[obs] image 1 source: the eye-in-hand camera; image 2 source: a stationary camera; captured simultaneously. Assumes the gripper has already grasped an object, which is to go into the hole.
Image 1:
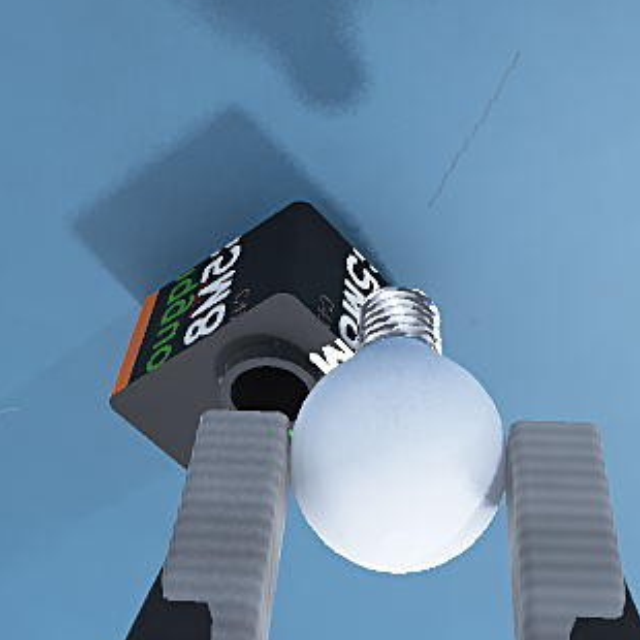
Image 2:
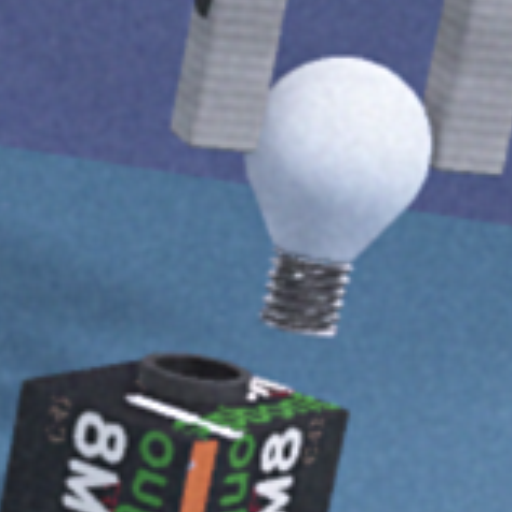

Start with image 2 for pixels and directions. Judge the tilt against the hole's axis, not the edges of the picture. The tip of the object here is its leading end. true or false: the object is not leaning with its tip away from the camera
true

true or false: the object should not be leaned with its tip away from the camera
false

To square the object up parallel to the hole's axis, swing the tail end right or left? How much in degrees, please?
Left, 1°

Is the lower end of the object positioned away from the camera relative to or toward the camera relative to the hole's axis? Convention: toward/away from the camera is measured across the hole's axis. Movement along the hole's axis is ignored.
Away

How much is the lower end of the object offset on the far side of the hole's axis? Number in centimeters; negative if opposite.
+2.41
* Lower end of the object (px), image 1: (397, 316)
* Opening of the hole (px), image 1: (270, 396)
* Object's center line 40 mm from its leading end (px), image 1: (399, 538)
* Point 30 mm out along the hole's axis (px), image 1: (241, 557)
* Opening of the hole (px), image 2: (197, 368)
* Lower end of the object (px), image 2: (296, 328)
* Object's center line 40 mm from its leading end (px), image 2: (356, 65)
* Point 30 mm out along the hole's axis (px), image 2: (236, 166)
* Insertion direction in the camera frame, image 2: [-0.11, 0.93, 0.36]
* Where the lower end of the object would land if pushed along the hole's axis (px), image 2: (293, 343)
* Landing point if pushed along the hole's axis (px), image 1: (398, 304)
